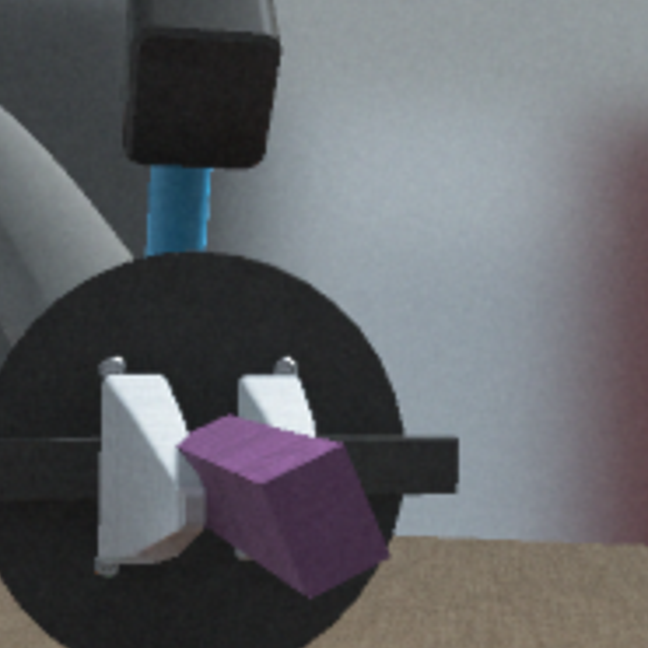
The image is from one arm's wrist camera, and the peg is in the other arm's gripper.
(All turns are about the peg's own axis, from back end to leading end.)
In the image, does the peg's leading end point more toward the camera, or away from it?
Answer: Toward
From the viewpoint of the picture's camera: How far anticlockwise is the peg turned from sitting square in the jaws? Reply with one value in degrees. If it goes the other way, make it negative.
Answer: 24.3
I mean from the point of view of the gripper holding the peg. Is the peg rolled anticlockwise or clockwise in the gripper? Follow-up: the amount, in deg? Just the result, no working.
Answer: Clockwise, 24.3°
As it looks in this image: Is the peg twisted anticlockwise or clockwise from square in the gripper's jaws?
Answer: Anticlockwise
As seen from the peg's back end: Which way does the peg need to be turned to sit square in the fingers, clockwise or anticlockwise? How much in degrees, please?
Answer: Anticlockwise, 24.3°
